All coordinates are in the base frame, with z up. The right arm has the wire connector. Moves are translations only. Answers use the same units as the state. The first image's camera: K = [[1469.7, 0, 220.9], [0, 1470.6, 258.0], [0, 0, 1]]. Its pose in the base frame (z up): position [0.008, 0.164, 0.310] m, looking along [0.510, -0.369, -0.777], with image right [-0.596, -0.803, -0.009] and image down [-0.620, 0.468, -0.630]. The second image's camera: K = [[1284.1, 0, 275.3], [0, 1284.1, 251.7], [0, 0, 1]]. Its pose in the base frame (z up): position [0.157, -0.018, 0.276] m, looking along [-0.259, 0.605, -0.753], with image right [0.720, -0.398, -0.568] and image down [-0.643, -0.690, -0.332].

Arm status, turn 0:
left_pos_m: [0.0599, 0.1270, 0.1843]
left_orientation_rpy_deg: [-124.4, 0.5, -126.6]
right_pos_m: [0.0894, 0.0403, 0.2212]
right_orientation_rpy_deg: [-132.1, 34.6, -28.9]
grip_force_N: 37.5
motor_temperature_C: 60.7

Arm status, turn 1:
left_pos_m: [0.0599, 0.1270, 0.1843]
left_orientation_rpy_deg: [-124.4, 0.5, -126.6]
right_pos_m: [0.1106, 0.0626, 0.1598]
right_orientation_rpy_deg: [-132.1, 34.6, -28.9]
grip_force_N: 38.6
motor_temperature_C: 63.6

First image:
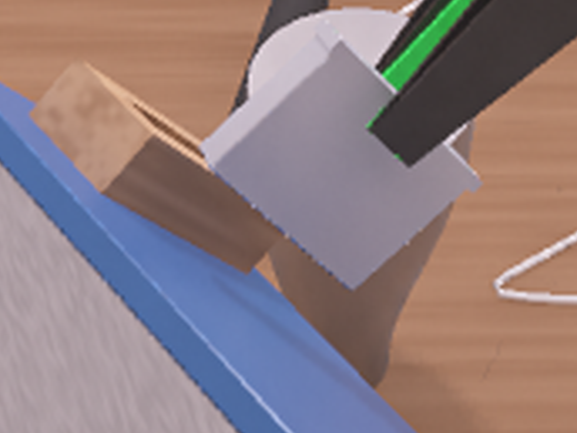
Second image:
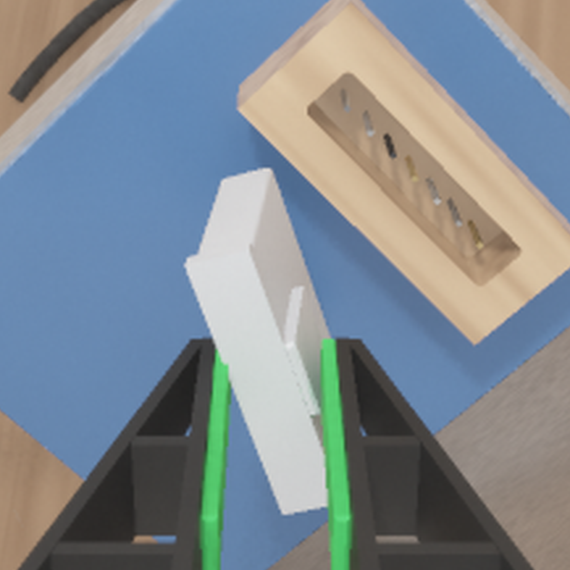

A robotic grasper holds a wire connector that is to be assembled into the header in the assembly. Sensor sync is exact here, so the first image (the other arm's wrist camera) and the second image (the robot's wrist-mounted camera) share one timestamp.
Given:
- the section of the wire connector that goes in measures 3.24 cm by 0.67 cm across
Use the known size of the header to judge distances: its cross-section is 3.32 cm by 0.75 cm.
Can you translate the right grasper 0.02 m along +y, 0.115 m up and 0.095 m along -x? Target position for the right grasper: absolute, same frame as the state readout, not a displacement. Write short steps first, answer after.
Now at [0.1106, 0.0626, 0.1598]
Move by [-0.0950, 0.0200, 0.1150]
x: 0.1106 - 0.0950 = 0.0156
y: 0.0626 + 0.0200 = 0.0826
z: 0.1598 + 0.1150 = 0.2748
So: [0.0156, 0.0826, 0.2748]
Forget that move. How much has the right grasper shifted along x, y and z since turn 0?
[0.0212, 0.0223, -0.0614]
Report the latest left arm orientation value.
[-124.4, 0.5, -126.6]
